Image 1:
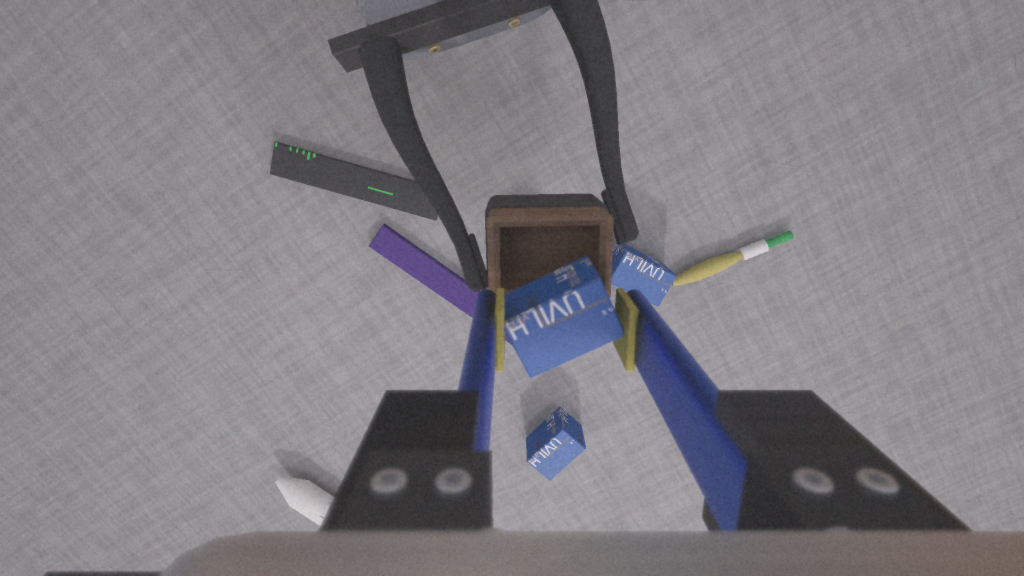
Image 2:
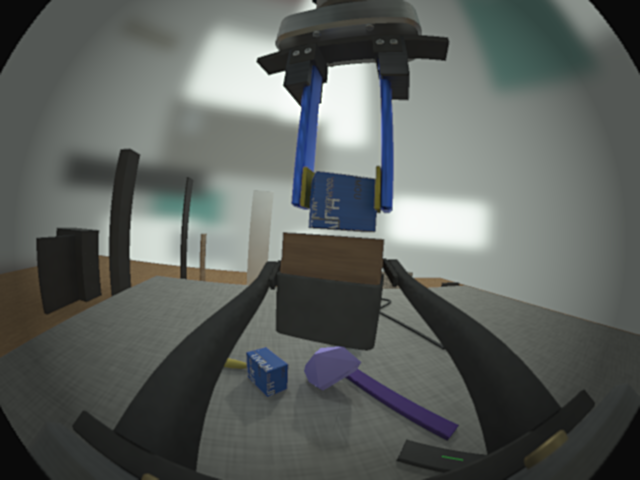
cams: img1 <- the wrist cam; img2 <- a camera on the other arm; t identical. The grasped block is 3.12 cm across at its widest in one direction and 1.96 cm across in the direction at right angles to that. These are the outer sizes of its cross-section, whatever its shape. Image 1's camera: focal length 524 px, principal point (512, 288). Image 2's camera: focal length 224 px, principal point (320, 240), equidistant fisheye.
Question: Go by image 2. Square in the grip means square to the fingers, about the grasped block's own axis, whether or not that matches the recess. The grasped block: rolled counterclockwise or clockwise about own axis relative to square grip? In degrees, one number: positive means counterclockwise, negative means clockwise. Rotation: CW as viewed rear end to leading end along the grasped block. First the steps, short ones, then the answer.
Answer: Across its leading end, its midline runs from (311, 228) to (367, 232)
Square in the fingers, that would run from (312, 228) to (369, 232)
So it's rolled about 27° counterclockwise
Answer: 27
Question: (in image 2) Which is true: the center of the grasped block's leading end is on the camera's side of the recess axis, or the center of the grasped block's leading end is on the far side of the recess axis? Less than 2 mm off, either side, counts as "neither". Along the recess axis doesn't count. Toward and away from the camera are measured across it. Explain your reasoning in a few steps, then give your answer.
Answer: Image 2: leading end at (340, 230), recess at (337, 235)
Image 1: leading end at (556, 300), recess at (549, 259)
Let g be the gap along the axis, d the offset away from image 2's camera, and s the offset to the right in image 2
s ≈ 1.0 mm
In image 2 it looks 2.8 mm out along the axis: 1.0 g + 0.01 d = 2.8
In image 1 it looks 13.9 mm out along the axis: 0.25 g + 0.97 d - 0.06 s = 13.9
Solving: g = 2.7 mm, d = 13.7 mm
Answer: far side
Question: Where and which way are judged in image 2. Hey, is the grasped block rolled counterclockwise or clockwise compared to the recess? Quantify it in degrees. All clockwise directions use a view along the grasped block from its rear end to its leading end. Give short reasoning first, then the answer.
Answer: Across its leading end, its midline runs from (311, 228) to (367, 232)
Matched to the recess, that would run from (312, 228) to (369, 232)
So it's rolled about 25° counterclockwise
Answer: counterclockwise, 25°
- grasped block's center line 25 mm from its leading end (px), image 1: (563, 327)
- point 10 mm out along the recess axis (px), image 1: (552, 267)
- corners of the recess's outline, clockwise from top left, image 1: (499, 228), (601, 226), (599, 289), (500, 291)
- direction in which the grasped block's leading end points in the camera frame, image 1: [0.00, -0.29, 0.96]
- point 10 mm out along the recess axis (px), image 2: (339, 213)
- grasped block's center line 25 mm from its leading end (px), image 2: (343, 182)
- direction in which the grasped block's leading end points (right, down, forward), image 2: [-0.07, 1.00, 0.03]
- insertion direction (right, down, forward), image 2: [-0.07, 1.00, 0.03]
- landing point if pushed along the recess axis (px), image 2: (339, 235)
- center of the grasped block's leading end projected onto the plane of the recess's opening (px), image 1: (555, 298)
